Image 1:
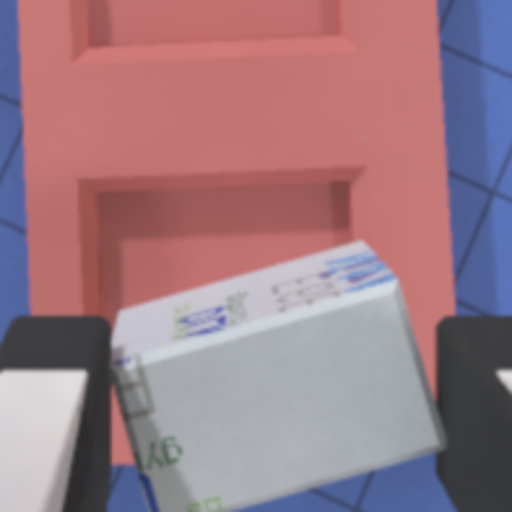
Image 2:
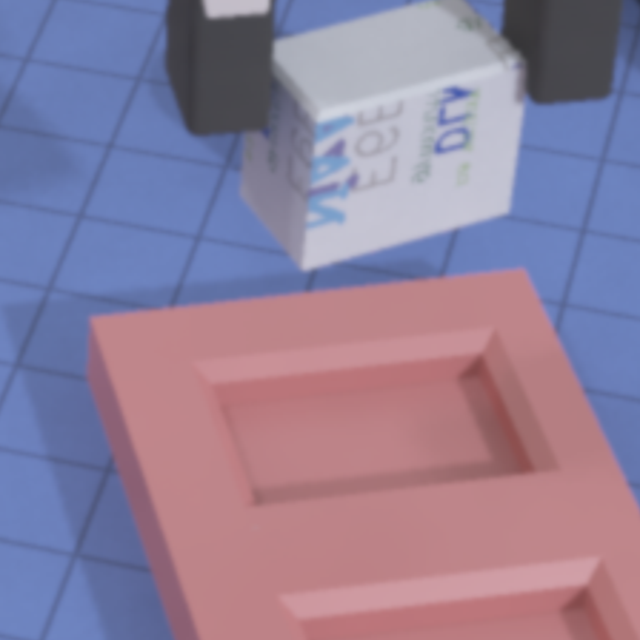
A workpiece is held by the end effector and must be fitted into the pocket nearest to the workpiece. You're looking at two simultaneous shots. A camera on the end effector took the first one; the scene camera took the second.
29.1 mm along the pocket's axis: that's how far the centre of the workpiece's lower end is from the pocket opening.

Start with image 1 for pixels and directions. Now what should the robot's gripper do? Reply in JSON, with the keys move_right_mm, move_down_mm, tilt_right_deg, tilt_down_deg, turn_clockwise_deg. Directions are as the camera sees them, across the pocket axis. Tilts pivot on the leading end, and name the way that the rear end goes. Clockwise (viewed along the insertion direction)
{"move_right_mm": -2.4, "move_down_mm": -1.4, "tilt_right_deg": 0, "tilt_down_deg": 0, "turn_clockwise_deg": 14}

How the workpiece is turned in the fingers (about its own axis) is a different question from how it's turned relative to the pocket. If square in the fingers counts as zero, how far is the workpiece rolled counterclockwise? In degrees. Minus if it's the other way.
+16
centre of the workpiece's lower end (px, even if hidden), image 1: [260, 343]
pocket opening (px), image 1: [227, 274]
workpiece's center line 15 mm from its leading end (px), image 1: [272, 386]
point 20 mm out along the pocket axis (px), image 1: [233, 310]
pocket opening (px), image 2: [373, 415]
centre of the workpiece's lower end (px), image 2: [373, 209]
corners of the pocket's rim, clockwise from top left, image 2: [212, 370], [483, 339], [538, 460], [258, 493]
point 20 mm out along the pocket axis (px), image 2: [389, 279]
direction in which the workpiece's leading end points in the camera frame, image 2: [0.01, 0.73, 0.68]
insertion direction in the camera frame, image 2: [0.01, 0.73, 0.68]
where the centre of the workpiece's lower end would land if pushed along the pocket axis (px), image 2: [350, 409]
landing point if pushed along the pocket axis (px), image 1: [245, 285]
